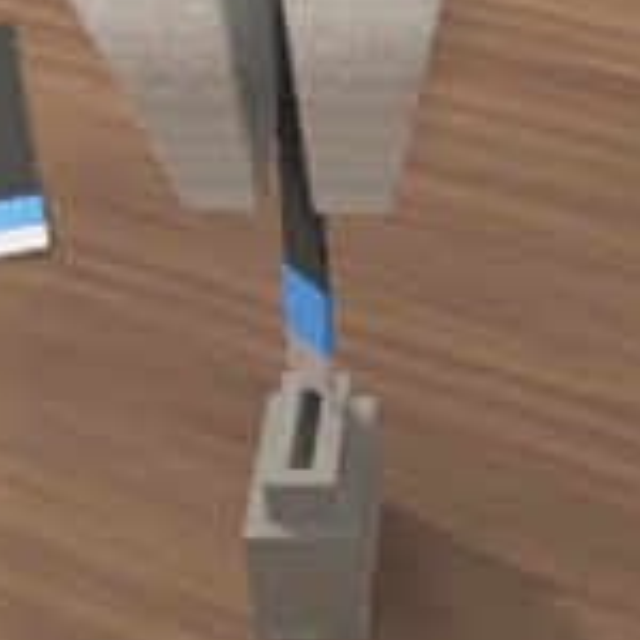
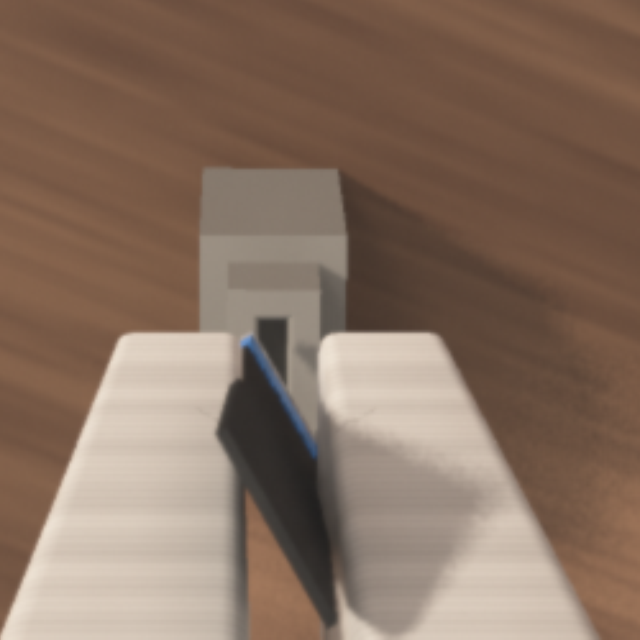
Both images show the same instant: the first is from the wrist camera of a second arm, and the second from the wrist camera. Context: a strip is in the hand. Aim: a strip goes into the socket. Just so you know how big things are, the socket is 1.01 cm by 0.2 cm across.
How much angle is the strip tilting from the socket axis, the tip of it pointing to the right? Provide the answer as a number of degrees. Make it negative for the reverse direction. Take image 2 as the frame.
1
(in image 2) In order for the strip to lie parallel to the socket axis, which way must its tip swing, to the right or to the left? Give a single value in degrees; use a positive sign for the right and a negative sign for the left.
-1
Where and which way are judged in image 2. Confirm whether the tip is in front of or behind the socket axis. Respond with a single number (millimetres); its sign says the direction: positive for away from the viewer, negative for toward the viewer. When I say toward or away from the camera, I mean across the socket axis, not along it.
-2
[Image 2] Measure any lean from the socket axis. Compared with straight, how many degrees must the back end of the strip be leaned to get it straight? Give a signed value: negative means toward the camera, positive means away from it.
+19°
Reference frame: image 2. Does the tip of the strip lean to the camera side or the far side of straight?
It leans to the far side, by 19°.
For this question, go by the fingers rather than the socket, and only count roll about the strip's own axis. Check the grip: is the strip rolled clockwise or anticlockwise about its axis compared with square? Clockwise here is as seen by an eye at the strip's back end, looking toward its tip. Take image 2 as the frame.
Anticlockwise
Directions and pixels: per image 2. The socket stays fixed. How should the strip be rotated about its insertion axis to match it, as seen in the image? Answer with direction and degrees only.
clockwise 31 degrees
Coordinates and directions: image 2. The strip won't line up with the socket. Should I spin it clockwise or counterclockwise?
Spin it 31° clockwise.
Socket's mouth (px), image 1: [307, 426]
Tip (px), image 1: [312, 381]
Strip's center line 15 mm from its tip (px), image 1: [303, 225]
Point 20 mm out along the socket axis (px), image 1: [291, 258]
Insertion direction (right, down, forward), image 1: [0.05, 0.76, 0.65]
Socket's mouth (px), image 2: [273, 389]
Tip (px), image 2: [282, 393]
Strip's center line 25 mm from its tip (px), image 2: [279, 443]
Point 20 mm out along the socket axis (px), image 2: [278, 538]
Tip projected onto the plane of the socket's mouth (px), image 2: [280, 366]
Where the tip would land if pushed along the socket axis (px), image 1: [315, 413]
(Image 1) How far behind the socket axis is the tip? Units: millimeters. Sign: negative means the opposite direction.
2
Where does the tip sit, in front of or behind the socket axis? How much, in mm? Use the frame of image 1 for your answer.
2 mm behind
